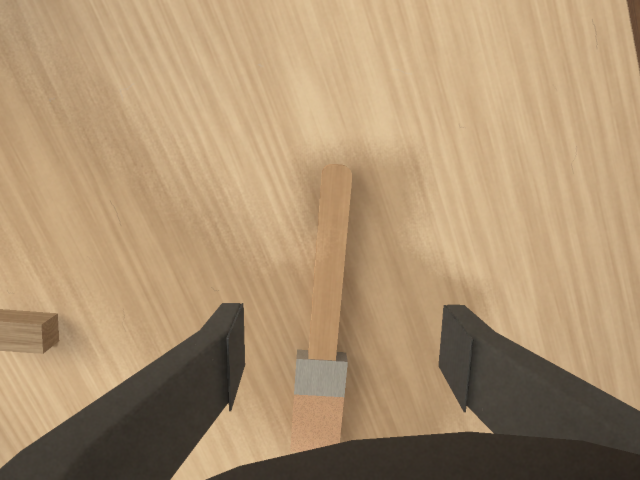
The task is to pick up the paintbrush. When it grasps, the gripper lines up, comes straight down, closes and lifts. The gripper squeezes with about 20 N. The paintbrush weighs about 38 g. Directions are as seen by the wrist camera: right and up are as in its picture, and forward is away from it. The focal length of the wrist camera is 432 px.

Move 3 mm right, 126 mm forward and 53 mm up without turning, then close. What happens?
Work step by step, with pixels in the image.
Open fingertips: [285, 201] and [387, 202]
Their height above the table: 9 mm
Way in: clear.
The fingers overlap it by 3 mm from their tips.
Width at the pads: 18 mm
Once gripped, the pads press on it head-on.
Weight: about 38 g
Center of mass: [323, 337], 91 mm horizontally from the middle of where it's gripped
The pads can hold that.
Answer: It's held firmly, and lifts cleanly.
